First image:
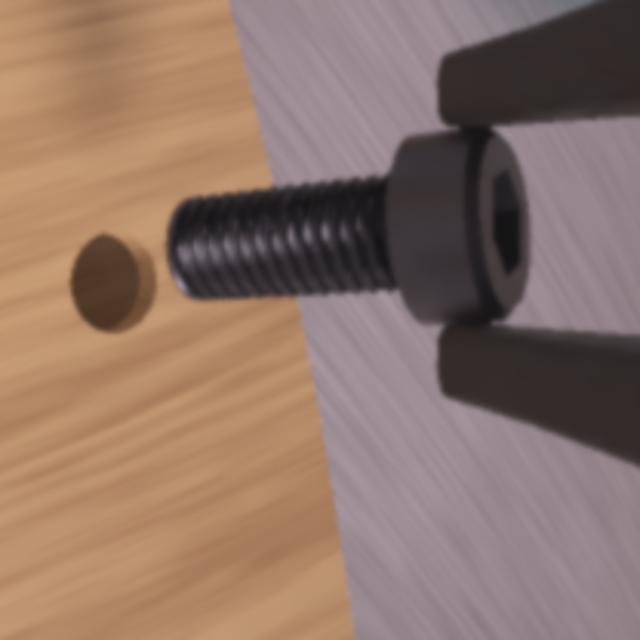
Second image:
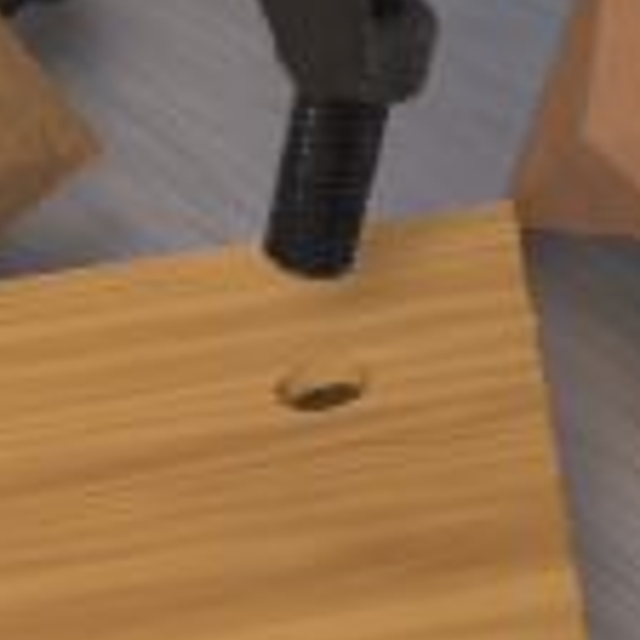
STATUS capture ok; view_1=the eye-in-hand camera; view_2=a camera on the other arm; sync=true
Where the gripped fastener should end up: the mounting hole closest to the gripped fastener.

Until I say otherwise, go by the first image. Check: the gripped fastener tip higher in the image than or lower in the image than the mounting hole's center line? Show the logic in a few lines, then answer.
Tip at [193, 249], mounting hole at [114, 282]
Gap along the axis ≈ 14.0 mm
Pushed straight in, it lands at [115, 250]
Its miss has a component of 31.8 px toward the top of the picture
Scale that way ≈ 9.81 px/mm
Offset = 31.8 / 9.81 = 3.2 mm
=> higher

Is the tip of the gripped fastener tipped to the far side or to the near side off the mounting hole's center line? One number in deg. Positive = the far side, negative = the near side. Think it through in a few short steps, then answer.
Tip at [193, 249]
30 mm back along its center line: [504, 222]
If it were straight, that would be at [431, 244]
The difference has a component of 94.1 px to the far side
At about 8.54 px/mm, that's 94.1 / 8.54 = 11.0 mm
Its back end leans asin(11.0 / 30) = 22° that way, so its tip points to the near side
=> -22

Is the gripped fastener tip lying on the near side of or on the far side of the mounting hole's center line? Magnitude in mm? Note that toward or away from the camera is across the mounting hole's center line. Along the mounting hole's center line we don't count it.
0.0 mm

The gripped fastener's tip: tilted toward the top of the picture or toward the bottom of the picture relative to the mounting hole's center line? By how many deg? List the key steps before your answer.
Tip at [193, 249]
30 mm back along its center line: [504, 222]
If it were straight, that would be at [431, 244]
The difference has a component of 24.6 px toward the top of the picture
At about 13.61 px/mm, that's 24.6 / 13.61 = 1.8 mm
Its back end leans asin(1.8 / 30) = 3° that way, so its tip points toward the bottom of the picture
=> 3 degrees down

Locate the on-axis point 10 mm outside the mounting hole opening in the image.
[168, 284]

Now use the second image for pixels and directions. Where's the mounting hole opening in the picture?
[323, 384]

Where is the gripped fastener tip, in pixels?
[307, 256]

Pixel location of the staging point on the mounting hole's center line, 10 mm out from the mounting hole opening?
[306, 305]

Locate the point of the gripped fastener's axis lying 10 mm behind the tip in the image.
[325, 175]

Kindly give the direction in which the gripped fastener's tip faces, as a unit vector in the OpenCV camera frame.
[-0.27, 0.79, 0.56]

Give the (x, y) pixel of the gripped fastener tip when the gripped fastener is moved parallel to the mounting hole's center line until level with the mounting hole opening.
[331, 367]
